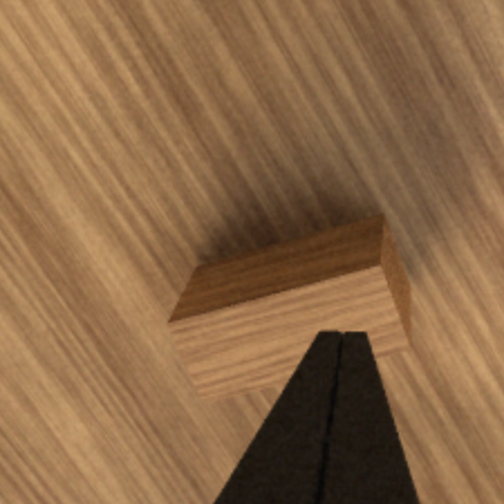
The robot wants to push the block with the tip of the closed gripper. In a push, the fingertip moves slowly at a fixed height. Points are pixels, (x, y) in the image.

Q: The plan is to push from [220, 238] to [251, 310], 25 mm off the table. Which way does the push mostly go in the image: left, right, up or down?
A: down

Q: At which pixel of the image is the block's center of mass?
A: [296, 305]

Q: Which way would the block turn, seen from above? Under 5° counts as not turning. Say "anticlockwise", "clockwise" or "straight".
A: anticlockwise
